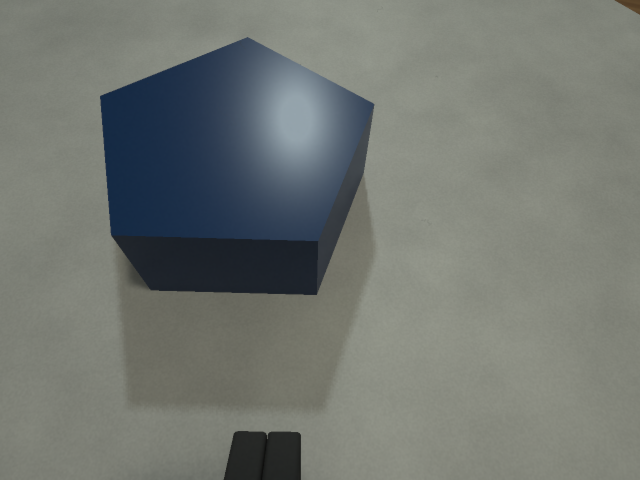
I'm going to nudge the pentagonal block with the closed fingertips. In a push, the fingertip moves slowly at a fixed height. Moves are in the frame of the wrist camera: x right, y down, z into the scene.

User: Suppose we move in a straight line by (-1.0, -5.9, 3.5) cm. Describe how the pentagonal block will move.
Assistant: It slides along with almost no turn.
